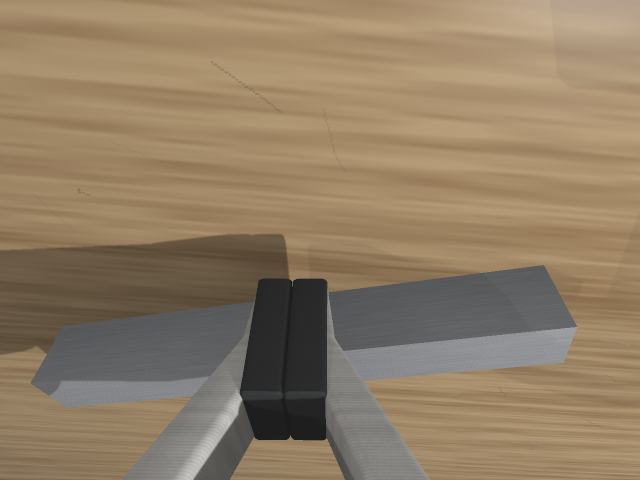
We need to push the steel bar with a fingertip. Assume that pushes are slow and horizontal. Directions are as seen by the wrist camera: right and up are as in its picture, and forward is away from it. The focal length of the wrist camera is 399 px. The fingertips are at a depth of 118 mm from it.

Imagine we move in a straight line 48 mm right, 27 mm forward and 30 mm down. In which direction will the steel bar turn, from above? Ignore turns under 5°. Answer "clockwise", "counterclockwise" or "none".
clockwise

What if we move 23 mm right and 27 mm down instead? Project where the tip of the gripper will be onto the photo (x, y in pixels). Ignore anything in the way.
[372, 399]

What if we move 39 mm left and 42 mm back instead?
[76, 344]
